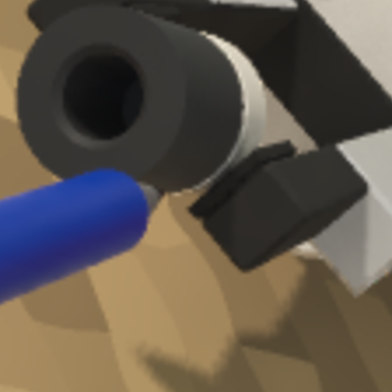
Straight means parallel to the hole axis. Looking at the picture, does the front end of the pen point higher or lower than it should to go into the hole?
higher

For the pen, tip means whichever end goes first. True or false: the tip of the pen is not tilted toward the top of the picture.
False

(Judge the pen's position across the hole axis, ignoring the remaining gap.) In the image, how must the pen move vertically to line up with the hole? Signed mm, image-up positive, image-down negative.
+10.5 mm

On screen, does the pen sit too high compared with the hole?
No

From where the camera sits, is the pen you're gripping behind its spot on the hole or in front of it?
In front

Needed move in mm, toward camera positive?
-10.8 mm

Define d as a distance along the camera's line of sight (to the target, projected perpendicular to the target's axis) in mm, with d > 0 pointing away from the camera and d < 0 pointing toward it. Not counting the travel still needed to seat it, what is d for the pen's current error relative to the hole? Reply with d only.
-10.8
